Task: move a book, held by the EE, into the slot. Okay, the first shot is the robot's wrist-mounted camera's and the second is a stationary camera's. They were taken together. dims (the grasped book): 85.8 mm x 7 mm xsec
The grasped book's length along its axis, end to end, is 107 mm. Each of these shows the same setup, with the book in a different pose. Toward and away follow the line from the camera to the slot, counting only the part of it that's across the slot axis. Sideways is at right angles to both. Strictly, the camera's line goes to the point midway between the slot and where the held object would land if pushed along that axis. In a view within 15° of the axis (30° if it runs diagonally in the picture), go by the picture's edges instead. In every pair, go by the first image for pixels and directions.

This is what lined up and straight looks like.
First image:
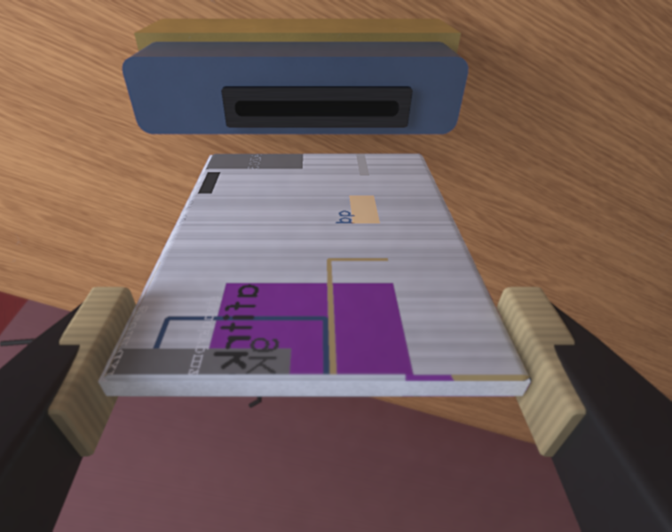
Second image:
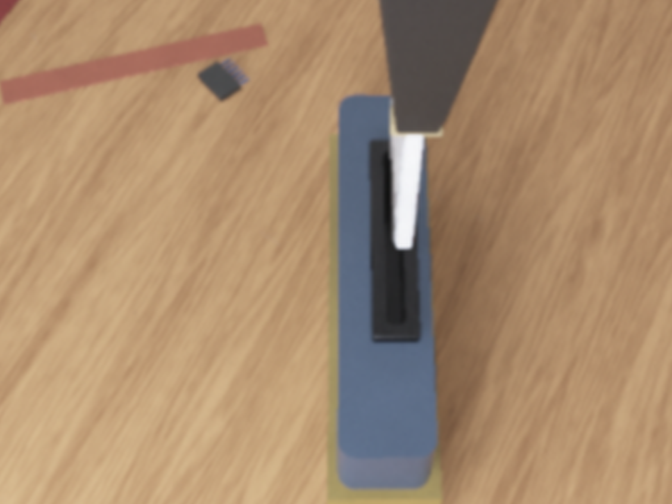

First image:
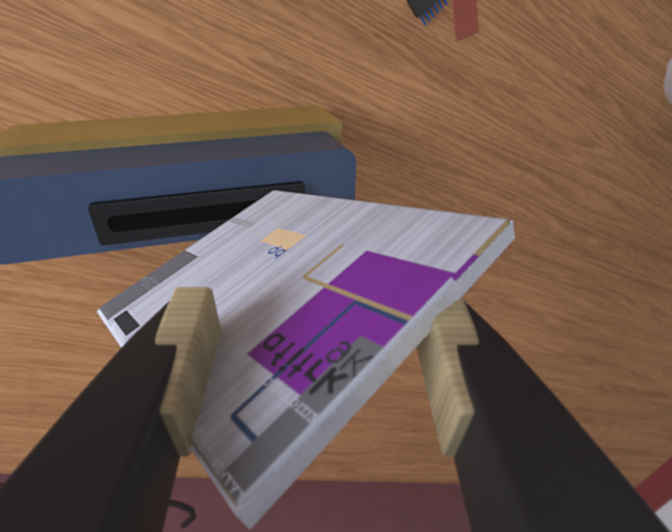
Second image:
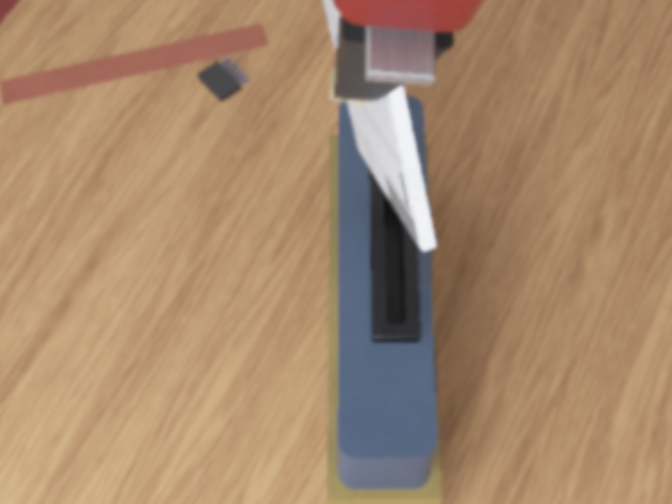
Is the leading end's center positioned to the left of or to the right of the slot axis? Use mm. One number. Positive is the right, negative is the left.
-3

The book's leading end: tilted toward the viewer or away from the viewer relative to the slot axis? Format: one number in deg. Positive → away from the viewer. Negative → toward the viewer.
17

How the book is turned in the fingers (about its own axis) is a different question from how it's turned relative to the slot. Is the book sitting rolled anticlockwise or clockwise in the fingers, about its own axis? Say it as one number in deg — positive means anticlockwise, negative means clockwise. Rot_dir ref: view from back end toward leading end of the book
27
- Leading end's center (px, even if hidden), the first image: (199, 249)
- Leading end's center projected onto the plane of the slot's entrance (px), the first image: (199, 212)

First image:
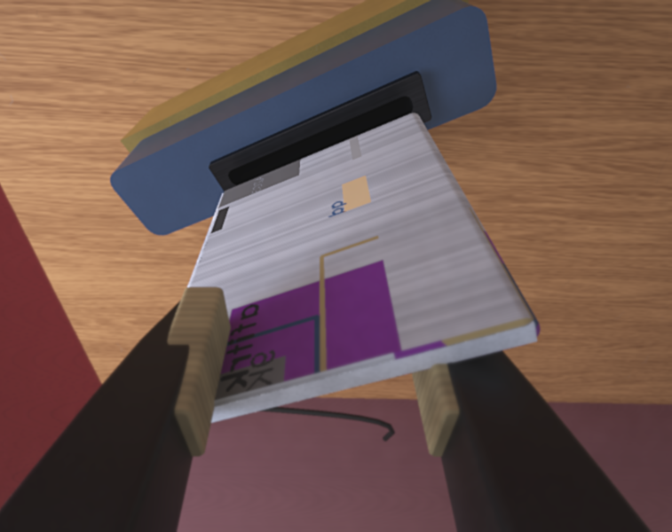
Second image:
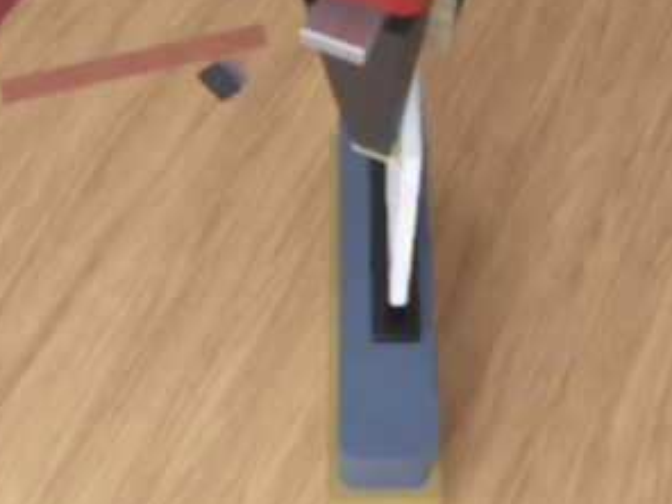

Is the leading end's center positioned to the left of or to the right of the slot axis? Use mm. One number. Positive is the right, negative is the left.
0

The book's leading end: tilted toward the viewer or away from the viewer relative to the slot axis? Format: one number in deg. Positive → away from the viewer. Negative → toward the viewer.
0

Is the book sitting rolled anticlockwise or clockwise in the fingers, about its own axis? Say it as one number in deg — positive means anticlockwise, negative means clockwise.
24
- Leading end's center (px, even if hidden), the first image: (316, 160)
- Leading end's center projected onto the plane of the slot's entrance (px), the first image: (316, 144)

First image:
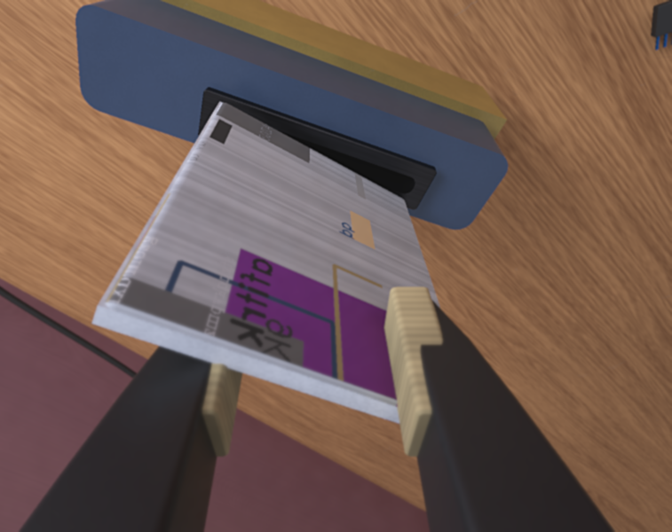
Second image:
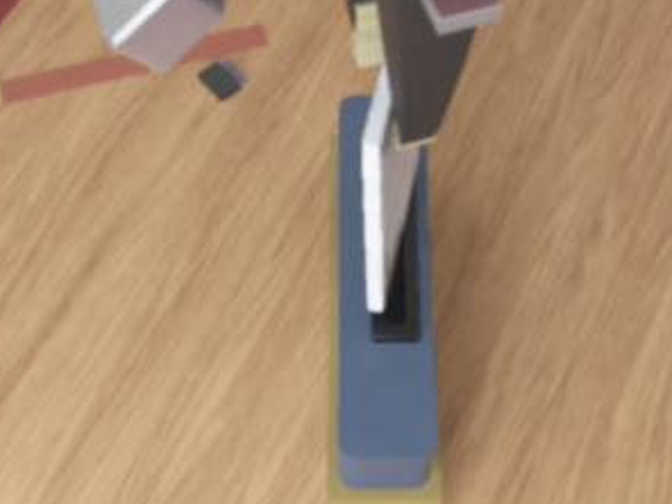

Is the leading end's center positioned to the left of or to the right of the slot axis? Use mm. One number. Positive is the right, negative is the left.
1

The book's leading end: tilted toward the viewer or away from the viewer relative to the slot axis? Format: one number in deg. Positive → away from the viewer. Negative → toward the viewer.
2

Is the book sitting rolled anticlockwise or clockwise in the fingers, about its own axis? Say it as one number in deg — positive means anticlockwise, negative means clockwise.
-30
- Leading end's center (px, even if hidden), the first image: (317, 160)
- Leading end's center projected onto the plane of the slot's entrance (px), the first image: (318, 155)

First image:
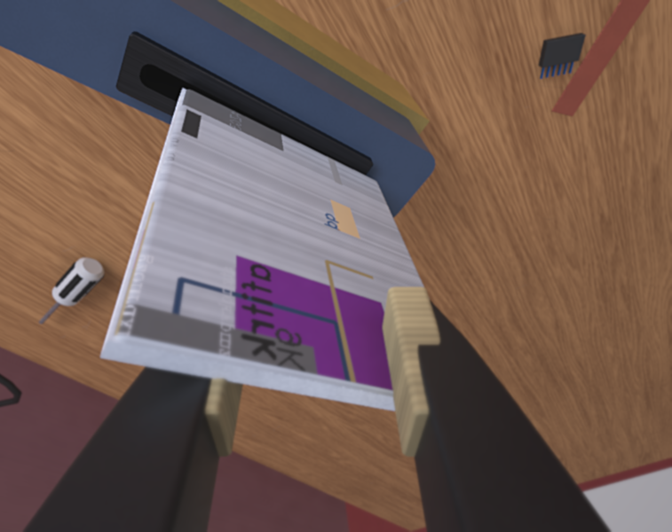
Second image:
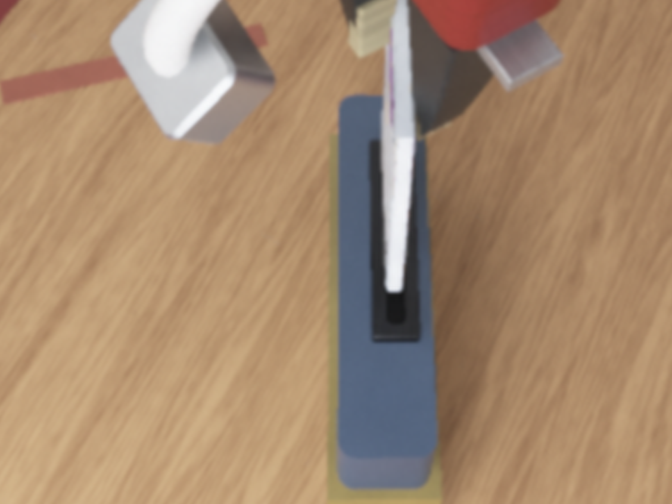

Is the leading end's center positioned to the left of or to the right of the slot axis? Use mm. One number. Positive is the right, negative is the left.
12

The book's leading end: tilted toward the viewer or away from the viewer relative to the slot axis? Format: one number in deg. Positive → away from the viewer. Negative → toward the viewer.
-1

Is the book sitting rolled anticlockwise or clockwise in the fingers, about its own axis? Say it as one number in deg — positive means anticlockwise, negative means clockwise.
-31
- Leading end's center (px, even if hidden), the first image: (289, 146)
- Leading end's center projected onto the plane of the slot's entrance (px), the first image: (288, 143)

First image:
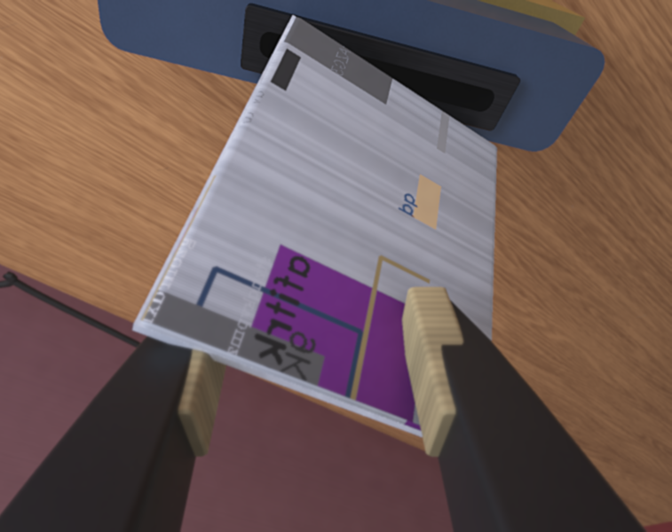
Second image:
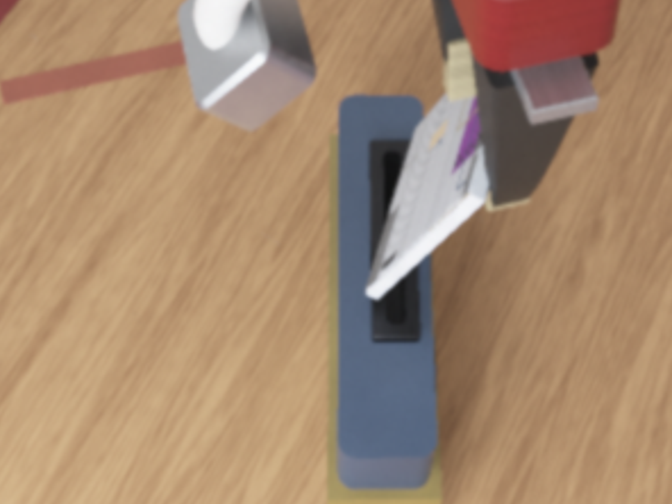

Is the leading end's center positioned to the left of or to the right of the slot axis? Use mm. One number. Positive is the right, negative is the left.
5

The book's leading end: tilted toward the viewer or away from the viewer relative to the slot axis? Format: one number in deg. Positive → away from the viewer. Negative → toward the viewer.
-11

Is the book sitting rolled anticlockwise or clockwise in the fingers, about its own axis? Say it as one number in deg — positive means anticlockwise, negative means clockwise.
-26
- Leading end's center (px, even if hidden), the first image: (399, 92)
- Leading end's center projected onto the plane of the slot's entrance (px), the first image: (397, 83)
